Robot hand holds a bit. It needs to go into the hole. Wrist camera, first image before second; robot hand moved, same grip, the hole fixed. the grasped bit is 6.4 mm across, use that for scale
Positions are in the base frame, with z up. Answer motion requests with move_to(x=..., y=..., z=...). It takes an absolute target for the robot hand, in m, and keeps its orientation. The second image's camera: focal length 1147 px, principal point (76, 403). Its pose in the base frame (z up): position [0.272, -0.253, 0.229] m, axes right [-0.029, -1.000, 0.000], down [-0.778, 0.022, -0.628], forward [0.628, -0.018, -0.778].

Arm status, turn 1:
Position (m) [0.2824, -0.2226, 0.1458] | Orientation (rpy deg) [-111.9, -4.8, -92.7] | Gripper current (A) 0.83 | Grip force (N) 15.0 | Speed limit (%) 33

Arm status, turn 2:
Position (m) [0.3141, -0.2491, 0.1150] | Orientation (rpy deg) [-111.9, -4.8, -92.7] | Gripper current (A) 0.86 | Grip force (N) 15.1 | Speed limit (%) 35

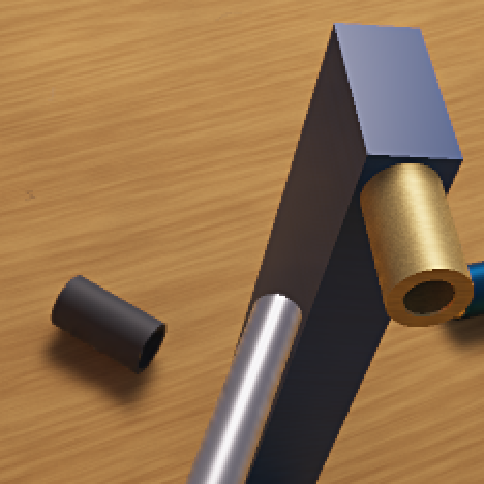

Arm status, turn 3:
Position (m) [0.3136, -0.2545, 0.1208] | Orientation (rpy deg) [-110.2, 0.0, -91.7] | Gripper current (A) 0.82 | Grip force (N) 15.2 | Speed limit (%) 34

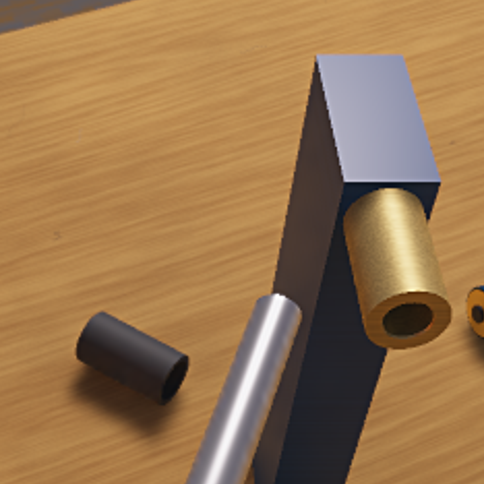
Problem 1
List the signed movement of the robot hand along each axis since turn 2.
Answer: [-0.0005, -0.0054, 0.0058]

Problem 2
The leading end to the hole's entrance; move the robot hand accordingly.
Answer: move_to(x=0.3304, y=-0.2798, z=0.0998)

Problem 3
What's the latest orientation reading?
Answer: [-110.2, 0.0, -91.7]
